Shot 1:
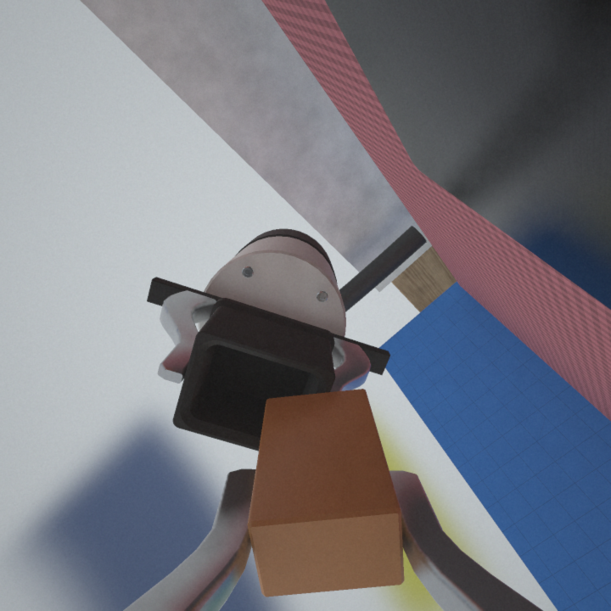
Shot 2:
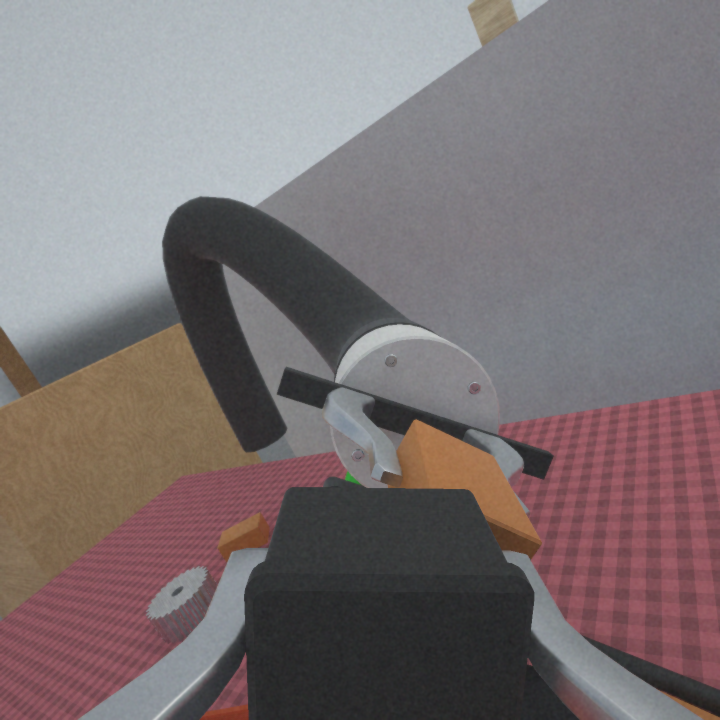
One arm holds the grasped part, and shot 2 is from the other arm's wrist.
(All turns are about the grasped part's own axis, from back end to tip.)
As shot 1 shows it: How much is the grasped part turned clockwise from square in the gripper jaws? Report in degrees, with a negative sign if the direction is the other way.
-8
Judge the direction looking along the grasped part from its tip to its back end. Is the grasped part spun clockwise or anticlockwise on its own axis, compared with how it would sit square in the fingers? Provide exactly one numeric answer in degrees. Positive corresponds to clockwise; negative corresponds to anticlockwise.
8
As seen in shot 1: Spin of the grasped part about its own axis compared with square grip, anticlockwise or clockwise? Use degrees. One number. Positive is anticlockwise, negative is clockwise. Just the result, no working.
8
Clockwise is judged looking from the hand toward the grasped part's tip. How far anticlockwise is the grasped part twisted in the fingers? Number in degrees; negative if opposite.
8
